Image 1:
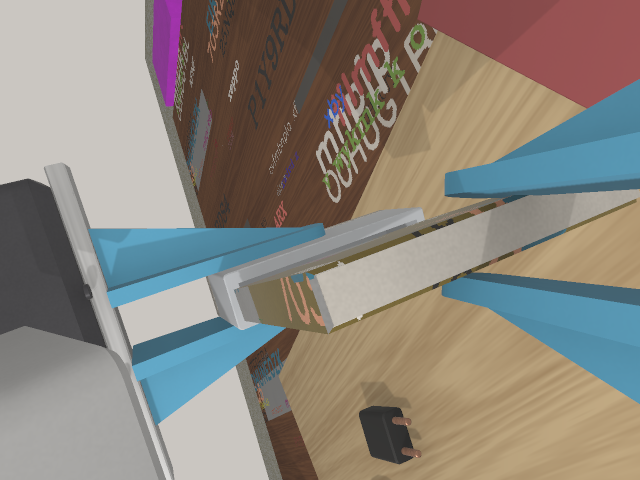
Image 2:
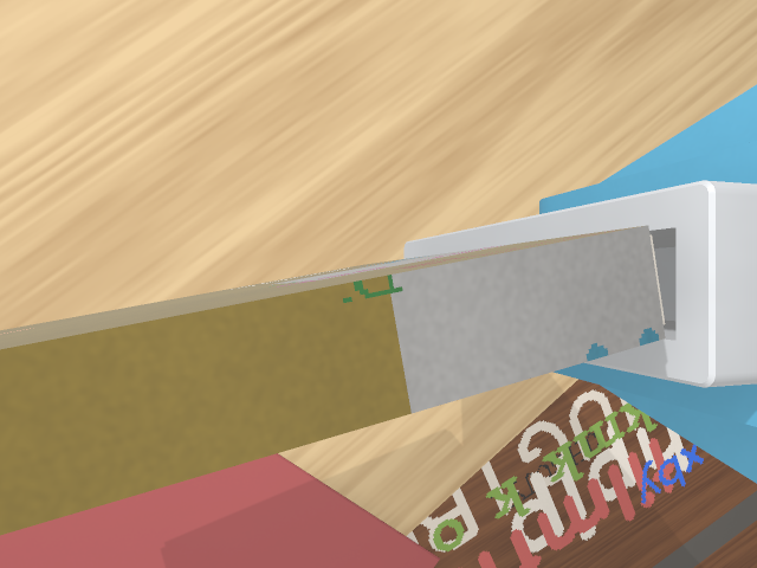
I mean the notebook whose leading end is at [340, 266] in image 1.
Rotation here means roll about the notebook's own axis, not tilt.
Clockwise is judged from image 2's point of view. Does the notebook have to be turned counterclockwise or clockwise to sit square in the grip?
Clockwise

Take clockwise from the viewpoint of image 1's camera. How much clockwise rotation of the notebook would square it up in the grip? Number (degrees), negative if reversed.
19
